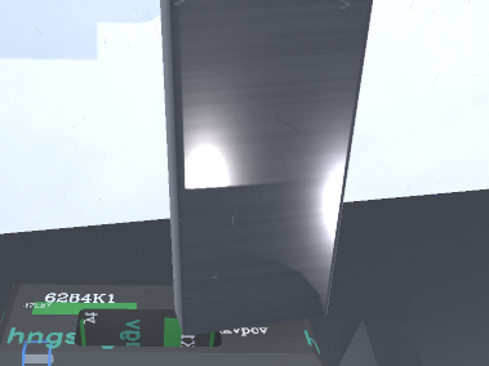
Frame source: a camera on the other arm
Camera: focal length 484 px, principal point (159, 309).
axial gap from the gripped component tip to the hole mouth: 3.2 mm
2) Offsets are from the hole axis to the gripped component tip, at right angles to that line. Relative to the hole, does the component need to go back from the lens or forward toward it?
Forward toward the lens, 3.2 mm.
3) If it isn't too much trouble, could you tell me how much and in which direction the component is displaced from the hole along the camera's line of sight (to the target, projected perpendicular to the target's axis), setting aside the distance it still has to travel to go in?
3.2 mm away from the camera
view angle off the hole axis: 47°
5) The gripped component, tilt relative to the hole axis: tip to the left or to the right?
right
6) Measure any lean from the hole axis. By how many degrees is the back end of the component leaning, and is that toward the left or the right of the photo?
6°, toward the left.
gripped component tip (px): (248, 311)
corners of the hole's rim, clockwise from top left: (79, 308), (216, 309), (222, 346), (73, 345)
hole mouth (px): (148, 327)
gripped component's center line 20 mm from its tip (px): (254, 199)
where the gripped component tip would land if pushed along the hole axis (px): (246, 325)
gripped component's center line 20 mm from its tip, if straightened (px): (269, 208)
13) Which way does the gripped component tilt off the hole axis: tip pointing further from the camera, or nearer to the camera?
nearer
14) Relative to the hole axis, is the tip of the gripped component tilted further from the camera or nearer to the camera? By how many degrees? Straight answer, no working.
8° nearer
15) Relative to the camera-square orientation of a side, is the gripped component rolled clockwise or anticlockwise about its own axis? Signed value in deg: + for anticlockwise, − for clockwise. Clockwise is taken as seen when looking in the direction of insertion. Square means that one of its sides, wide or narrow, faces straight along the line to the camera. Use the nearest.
19
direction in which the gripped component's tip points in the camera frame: [0.06, 0.85, 0.53]
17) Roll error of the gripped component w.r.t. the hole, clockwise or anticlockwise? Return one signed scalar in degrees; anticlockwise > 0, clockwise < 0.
8
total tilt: 10°
